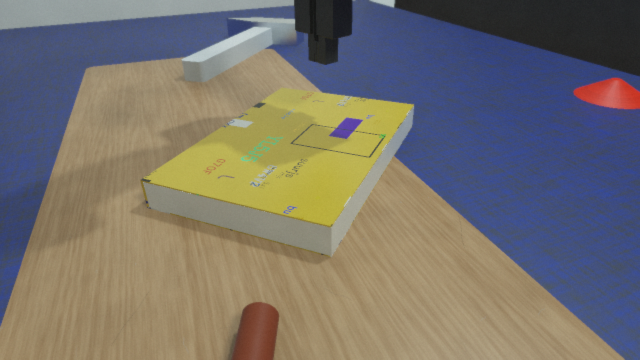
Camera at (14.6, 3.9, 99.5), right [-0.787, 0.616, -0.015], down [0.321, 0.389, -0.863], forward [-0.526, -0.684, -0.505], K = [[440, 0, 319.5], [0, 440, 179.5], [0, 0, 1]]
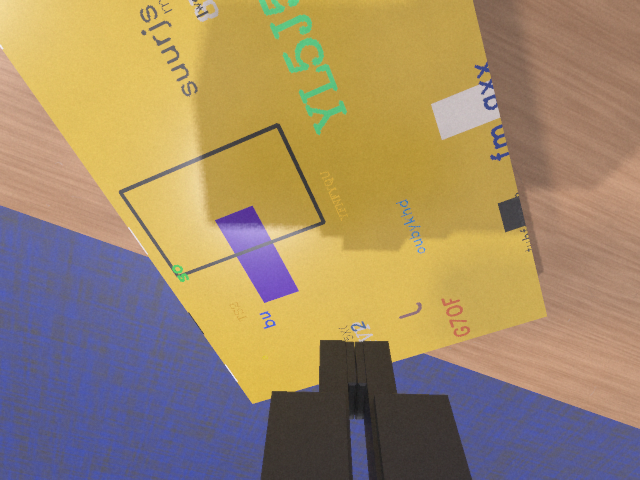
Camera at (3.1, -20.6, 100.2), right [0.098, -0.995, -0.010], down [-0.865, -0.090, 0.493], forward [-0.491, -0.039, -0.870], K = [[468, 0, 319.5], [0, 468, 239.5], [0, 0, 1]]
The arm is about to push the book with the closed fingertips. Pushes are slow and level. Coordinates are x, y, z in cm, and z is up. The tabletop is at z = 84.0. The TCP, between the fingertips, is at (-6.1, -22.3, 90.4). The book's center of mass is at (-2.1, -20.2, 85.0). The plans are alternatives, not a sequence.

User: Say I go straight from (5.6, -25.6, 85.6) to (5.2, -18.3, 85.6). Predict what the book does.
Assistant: It slides, and turns counterclockwise by about 25° (seen from above).

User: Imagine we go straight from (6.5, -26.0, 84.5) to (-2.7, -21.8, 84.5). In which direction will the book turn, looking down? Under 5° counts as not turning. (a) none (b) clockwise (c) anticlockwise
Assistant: b

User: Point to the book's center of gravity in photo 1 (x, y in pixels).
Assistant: (299, 148)

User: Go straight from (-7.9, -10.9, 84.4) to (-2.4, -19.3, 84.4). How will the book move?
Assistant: It slides along with almost no turn.

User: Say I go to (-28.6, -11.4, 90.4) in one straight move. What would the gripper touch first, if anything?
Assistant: Nothing

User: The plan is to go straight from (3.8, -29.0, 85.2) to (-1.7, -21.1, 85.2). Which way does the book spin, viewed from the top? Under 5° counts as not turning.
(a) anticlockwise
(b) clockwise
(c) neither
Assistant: c
